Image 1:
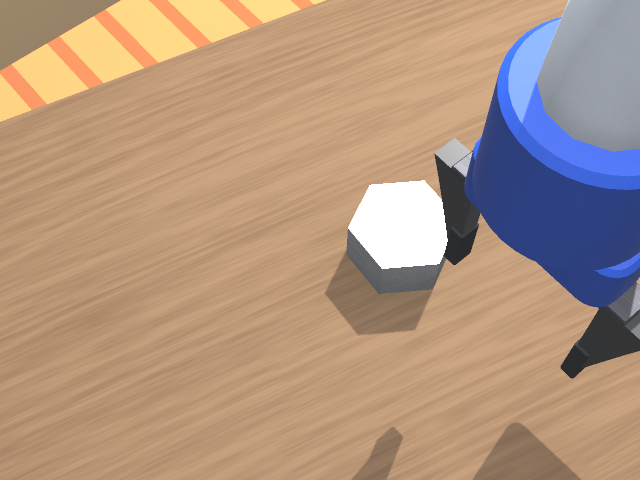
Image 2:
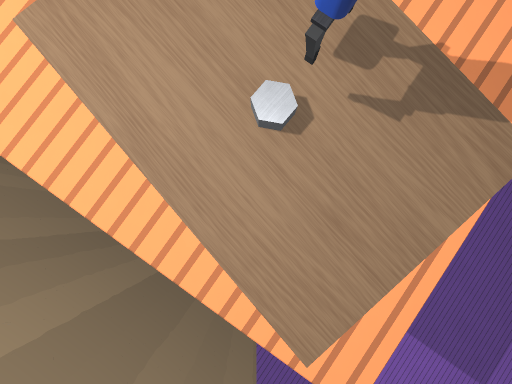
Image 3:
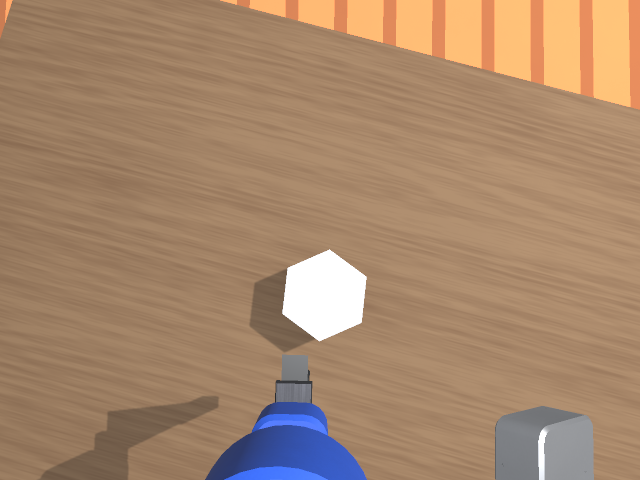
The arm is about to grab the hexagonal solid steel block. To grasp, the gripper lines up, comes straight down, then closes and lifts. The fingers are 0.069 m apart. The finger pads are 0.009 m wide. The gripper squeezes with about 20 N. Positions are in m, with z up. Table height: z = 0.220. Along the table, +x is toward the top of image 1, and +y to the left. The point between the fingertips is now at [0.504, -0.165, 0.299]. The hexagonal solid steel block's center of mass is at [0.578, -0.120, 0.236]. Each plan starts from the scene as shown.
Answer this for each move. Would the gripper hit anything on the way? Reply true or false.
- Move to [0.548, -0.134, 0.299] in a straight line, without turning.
false
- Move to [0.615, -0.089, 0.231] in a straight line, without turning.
true
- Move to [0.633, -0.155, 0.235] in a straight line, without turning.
false
